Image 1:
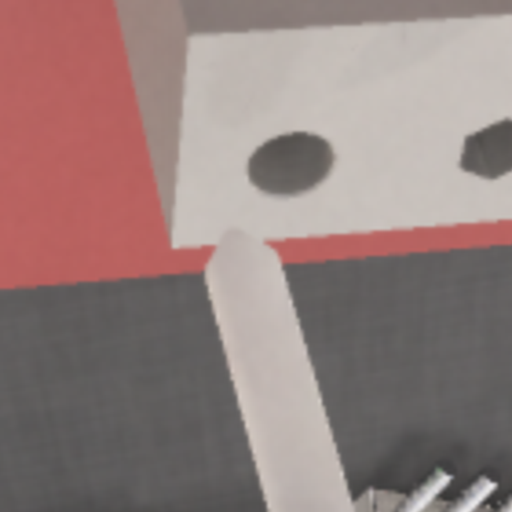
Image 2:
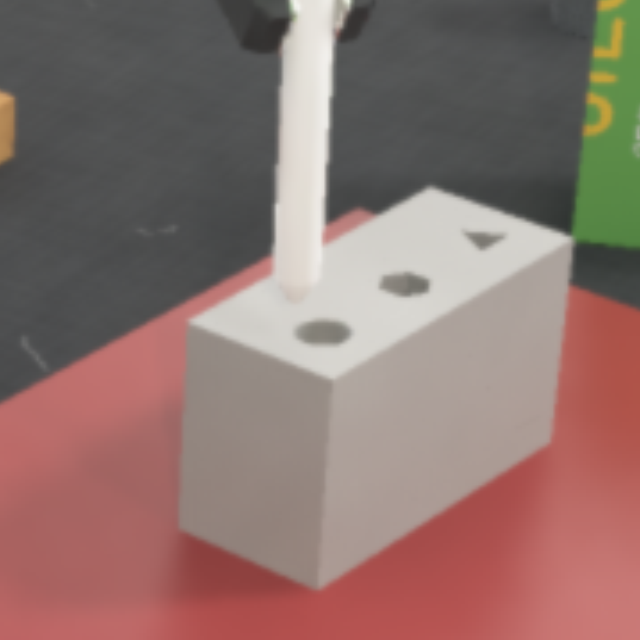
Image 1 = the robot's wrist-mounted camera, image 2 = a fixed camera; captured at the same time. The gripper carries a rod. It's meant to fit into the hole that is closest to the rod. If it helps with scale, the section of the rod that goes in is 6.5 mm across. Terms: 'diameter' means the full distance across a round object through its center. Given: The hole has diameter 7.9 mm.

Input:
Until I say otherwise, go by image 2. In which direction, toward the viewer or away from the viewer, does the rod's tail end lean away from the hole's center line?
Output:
away
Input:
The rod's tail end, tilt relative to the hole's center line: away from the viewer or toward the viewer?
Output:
away
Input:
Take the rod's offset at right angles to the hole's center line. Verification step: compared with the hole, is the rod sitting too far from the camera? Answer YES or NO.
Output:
NO
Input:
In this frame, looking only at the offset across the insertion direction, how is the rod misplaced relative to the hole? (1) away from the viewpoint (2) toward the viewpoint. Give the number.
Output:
2
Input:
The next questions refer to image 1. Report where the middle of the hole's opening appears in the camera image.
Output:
x=291, y=166
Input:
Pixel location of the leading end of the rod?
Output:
x=232, y=234
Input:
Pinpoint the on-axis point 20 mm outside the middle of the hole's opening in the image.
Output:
x=339, y=342
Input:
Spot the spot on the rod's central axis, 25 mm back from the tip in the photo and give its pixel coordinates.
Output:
x=297, y=463
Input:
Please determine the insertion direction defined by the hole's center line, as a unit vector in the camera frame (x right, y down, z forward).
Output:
[-0.21, -0.84, 0.50]
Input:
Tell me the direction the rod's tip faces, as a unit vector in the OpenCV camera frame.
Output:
[-0.23, -0.82, 0.52]
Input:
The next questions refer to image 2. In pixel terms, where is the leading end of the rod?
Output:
x=295, y=301
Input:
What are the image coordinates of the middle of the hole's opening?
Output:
x=322, y=331
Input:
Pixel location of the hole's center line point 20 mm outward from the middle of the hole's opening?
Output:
x=331, y=203
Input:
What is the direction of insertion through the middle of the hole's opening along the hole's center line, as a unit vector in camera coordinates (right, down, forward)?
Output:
[0.04, 0.81, 0.59]
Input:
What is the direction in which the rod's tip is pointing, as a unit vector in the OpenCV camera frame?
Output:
[0.05, 0.83, 0.56]
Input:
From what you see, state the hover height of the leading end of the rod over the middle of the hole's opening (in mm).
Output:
7.4 mm
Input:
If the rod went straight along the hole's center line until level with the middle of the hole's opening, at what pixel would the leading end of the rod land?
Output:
x=292, y=348
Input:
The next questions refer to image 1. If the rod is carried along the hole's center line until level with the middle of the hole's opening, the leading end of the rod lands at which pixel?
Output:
x=216, y=170
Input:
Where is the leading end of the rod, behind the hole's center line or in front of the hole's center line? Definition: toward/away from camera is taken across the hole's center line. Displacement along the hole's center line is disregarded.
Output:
in front
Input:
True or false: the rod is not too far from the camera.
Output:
True
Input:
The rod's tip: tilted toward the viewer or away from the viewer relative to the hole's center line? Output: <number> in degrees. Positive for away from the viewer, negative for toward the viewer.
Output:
1
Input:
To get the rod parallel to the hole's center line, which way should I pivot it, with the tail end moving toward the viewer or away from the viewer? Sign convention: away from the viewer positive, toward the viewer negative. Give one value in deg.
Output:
1
